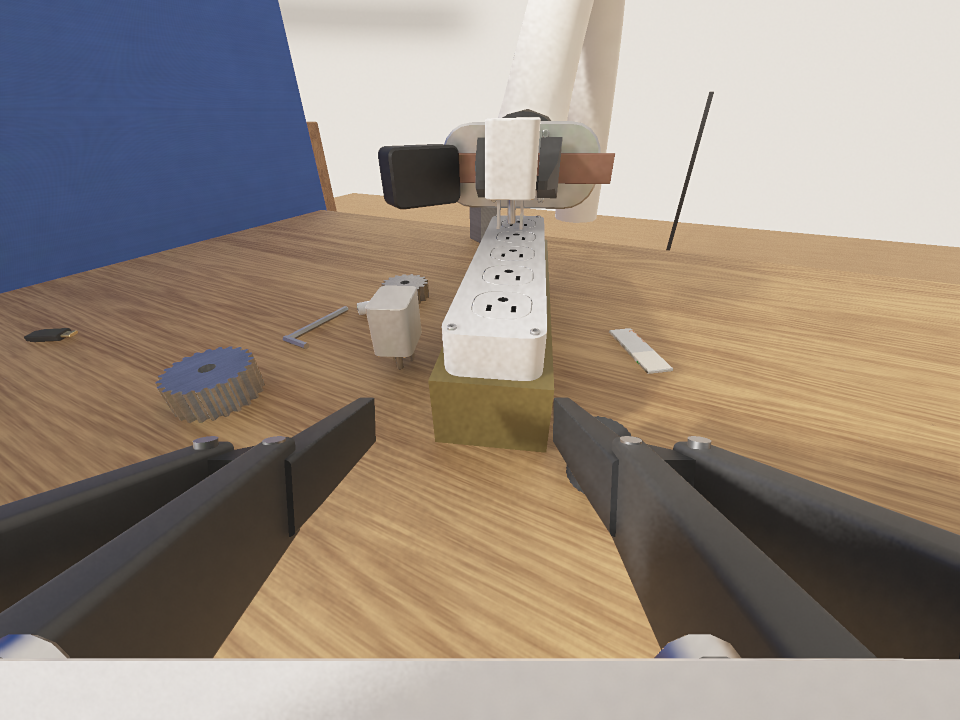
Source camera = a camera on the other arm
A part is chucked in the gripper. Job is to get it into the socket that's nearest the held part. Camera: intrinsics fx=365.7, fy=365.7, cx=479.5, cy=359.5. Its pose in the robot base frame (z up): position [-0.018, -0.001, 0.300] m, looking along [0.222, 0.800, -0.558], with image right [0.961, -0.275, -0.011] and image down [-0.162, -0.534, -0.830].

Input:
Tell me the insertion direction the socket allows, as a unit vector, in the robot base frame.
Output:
[0.00, 0.00, -1.00]
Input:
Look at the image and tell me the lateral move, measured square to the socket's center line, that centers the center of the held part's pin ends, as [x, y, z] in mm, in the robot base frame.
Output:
[-0.4, 0.1, 0.0]
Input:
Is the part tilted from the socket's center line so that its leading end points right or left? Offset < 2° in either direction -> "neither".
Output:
neither
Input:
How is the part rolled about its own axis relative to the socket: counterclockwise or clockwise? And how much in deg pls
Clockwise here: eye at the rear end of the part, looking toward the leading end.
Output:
0°
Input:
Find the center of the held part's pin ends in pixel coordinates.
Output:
(510,226)
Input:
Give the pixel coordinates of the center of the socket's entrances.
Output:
(508,274)
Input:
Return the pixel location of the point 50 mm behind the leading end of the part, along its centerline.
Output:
(514,122)
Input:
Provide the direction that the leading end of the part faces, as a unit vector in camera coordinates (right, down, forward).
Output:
[0.01, 0.83, 0.56]
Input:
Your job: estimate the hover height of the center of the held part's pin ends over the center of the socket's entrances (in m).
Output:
0.029 m
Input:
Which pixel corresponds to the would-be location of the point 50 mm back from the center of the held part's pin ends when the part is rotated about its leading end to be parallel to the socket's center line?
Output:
(513,122)
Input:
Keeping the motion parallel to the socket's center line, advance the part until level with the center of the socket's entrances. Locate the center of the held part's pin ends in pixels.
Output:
(508,274)
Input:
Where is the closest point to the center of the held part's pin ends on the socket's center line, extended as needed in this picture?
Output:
(509,226)
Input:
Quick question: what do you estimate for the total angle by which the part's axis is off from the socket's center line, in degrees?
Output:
0°
